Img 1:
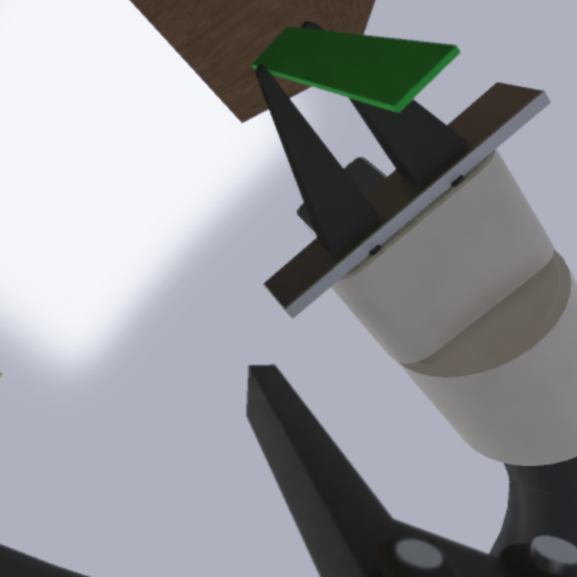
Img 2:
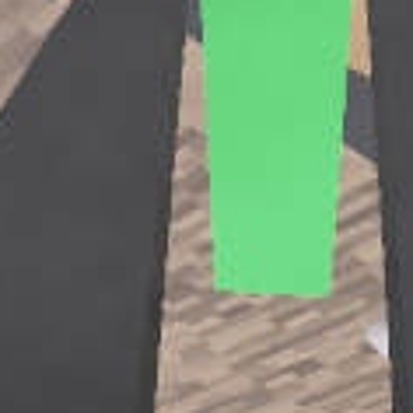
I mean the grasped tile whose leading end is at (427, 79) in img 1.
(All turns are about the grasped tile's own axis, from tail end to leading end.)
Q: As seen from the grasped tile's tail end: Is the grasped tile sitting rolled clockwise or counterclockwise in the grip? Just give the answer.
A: Clockwise
